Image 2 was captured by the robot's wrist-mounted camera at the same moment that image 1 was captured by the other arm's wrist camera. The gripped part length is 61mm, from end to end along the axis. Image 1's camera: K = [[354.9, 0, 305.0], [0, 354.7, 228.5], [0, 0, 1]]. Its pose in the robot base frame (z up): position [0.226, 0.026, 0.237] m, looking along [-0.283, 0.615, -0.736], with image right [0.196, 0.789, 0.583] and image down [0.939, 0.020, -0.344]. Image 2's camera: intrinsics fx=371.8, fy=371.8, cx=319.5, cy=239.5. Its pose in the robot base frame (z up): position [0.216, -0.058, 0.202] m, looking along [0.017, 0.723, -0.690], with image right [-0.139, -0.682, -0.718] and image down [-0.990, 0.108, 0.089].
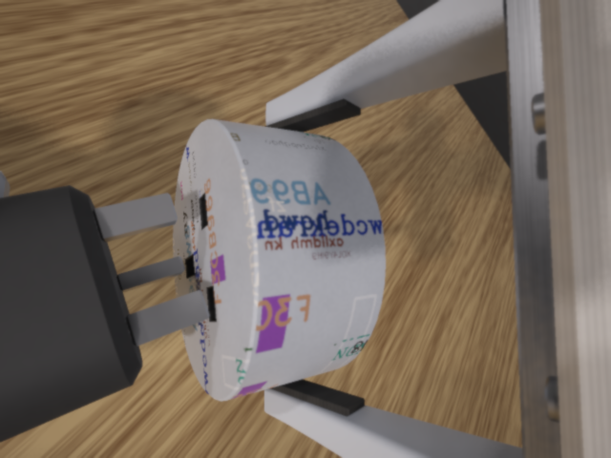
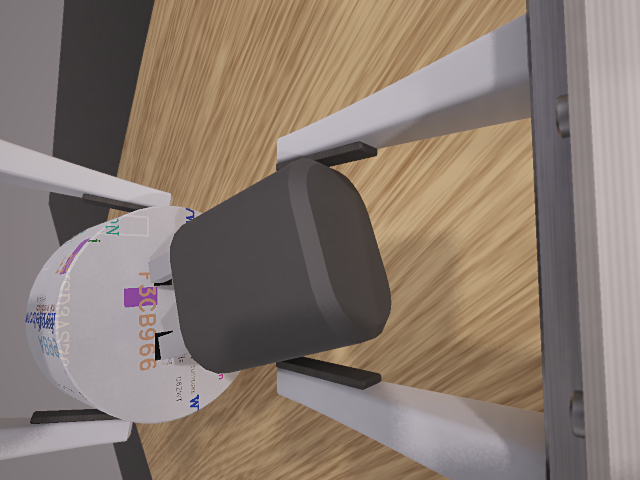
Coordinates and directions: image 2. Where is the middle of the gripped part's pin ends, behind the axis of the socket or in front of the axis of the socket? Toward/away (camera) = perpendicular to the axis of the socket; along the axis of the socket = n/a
In front

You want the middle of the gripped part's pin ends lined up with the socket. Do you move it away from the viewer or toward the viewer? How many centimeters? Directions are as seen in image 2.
0.38 cm away

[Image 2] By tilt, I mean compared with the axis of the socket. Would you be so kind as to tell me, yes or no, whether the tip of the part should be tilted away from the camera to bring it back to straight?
Yes

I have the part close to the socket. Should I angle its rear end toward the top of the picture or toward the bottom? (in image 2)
Bottom

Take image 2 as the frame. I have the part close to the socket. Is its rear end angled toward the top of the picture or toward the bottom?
Top

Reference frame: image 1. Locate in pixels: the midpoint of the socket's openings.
x=196, y=262

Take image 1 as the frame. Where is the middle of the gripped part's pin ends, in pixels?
x=184, y=261

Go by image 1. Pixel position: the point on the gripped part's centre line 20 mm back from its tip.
x=92, y=289

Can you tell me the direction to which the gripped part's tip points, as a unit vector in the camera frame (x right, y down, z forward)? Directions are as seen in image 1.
[0.85, -0.27, 0.45]

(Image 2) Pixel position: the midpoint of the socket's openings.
x=192, y=305

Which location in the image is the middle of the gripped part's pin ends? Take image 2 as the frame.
x=187, y=307

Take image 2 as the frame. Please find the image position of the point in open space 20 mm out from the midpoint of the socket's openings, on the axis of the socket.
x=228, y=305

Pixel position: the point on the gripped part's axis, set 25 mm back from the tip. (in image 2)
x=243, y=285

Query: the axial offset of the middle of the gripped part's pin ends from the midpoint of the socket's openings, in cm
0.38

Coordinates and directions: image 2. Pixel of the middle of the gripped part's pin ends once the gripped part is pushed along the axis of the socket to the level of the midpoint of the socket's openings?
x=181, y=307

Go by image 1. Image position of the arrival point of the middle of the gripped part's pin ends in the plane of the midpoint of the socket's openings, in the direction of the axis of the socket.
x=200, y=260
